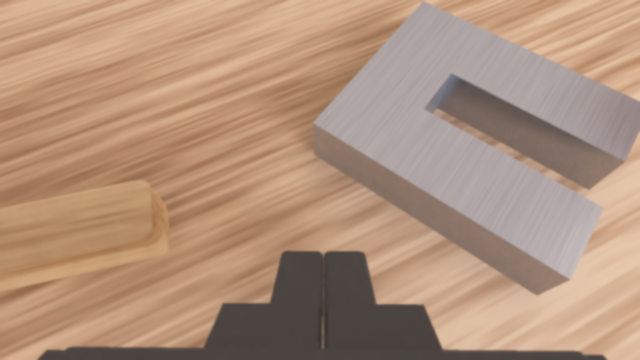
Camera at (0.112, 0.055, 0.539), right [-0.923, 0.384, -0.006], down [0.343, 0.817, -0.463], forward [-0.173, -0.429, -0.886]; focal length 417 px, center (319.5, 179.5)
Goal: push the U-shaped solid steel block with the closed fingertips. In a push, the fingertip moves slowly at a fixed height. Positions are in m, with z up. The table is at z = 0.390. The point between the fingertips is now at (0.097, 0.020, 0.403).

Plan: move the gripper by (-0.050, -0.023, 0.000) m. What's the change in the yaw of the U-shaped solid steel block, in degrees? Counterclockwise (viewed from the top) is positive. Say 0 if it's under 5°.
0

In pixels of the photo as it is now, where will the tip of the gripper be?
(422, 164)
